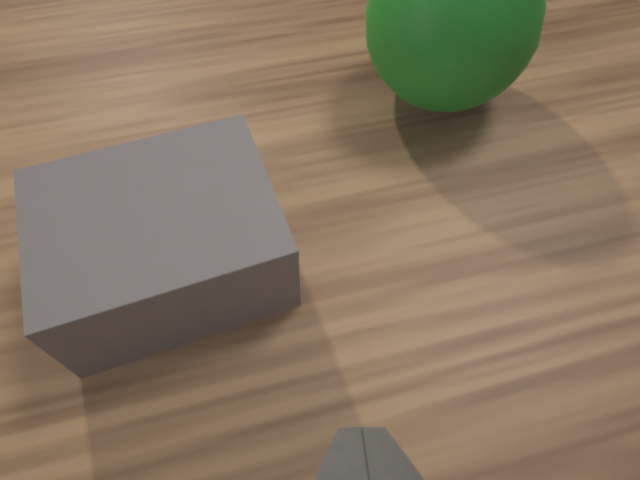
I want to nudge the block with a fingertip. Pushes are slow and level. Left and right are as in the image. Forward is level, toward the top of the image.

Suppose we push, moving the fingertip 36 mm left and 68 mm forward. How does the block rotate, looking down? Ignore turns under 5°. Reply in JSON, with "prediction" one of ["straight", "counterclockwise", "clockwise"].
{"prediction": "counterclockwise"}
